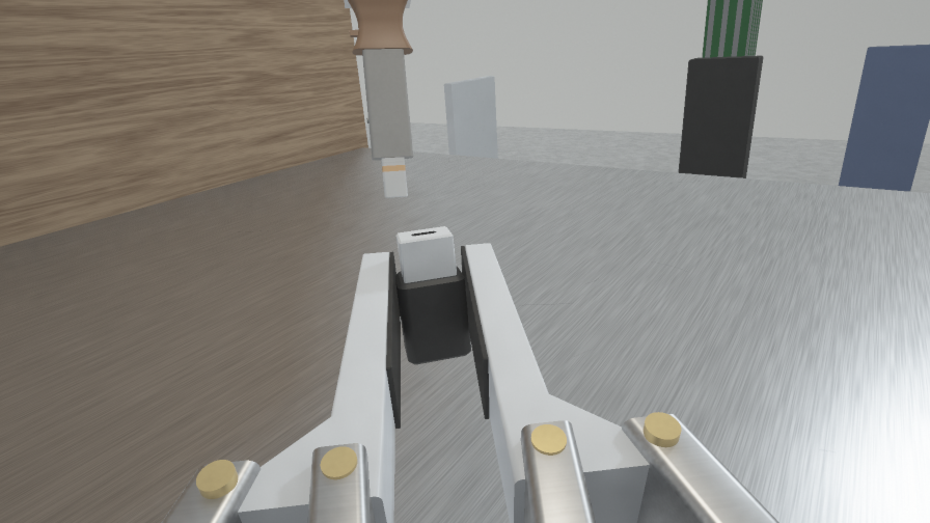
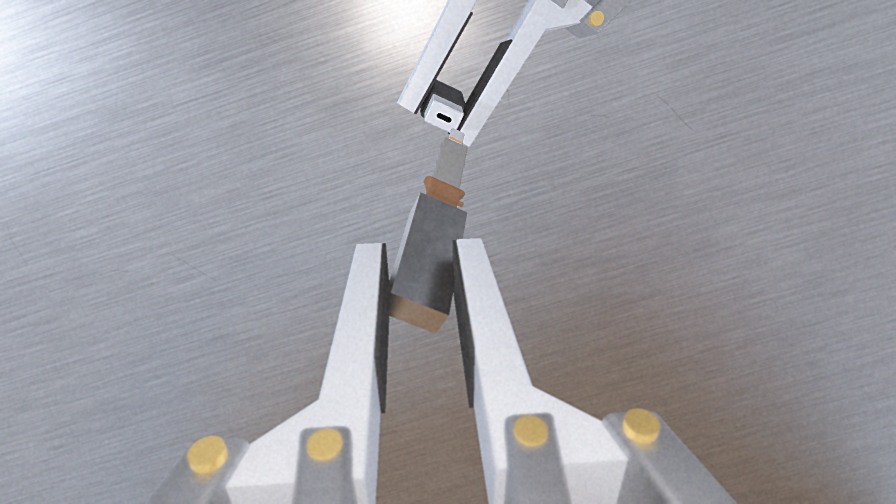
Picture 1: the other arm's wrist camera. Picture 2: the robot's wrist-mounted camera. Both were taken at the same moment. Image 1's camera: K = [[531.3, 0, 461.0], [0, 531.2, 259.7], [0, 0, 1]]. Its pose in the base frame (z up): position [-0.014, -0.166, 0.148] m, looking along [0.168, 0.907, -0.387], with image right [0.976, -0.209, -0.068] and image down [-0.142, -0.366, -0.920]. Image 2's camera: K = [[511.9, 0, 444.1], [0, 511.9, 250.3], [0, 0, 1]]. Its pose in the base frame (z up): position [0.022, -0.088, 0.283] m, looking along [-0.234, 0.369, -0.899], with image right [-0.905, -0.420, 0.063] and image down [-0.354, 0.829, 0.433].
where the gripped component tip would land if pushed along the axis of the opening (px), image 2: [456, 124]

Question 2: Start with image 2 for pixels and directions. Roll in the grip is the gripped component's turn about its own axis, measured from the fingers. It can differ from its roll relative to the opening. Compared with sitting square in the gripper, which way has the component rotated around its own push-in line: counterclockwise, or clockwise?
It has rotated clockwise, by 23.4 degrees.
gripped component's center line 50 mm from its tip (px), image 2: [432, 237]
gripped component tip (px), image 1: [396, 196]
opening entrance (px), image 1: [423, 233]

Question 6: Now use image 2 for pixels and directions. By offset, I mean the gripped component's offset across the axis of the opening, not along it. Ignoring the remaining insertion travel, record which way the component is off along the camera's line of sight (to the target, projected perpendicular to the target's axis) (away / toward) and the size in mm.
Away, 2.9 mm

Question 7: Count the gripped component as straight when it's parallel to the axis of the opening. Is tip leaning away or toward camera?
toward

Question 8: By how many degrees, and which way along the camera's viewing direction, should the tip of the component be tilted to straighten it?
12.5° away from the camera
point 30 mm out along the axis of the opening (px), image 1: [405, 82]
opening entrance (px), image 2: [444, 117]
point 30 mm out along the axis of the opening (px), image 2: [447, 147]
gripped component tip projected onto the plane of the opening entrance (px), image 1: [401, 236]

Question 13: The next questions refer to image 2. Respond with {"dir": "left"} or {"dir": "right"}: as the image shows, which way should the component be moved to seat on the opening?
{"dir": "left"}

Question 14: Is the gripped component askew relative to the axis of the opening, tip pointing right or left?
right

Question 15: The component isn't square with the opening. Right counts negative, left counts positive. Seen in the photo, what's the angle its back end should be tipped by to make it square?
-12.5°
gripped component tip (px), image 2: [457, 131]

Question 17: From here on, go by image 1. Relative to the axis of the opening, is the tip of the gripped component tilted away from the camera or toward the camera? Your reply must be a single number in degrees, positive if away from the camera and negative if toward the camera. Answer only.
-17.5

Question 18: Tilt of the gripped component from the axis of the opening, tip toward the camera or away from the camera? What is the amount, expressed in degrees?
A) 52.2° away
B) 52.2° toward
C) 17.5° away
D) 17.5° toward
D
